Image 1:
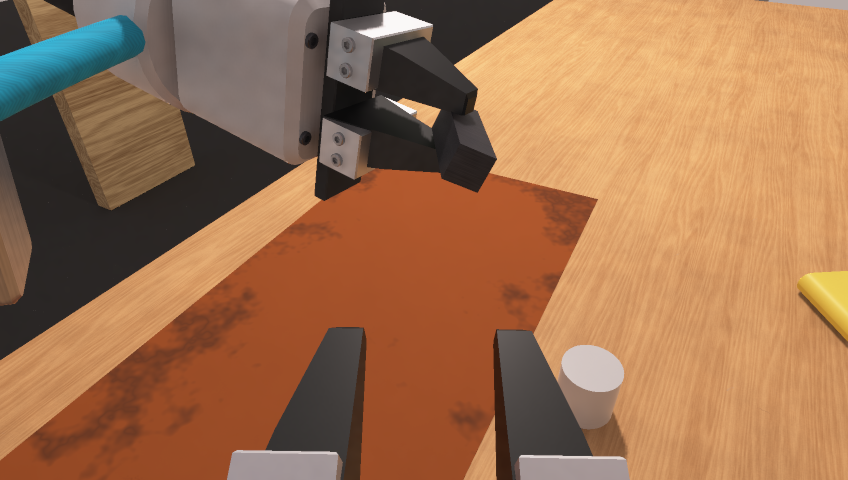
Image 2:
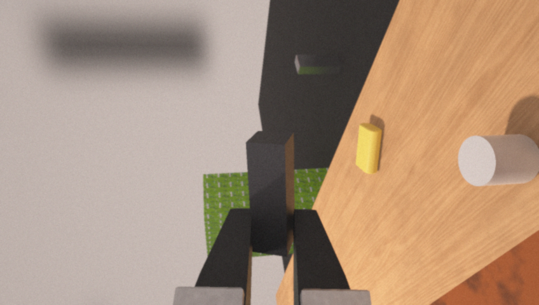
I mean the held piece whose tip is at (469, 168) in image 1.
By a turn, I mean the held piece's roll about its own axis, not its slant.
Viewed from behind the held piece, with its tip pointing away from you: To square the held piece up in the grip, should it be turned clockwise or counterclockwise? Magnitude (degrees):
clockwise, 15 degrees
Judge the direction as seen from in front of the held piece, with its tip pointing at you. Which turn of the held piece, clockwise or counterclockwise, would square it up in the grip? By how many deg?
counterclockwise, 15 degrees
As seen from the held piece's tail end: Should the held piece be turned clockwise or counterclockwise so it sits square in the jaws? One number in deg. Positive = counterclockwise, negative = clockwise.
-15
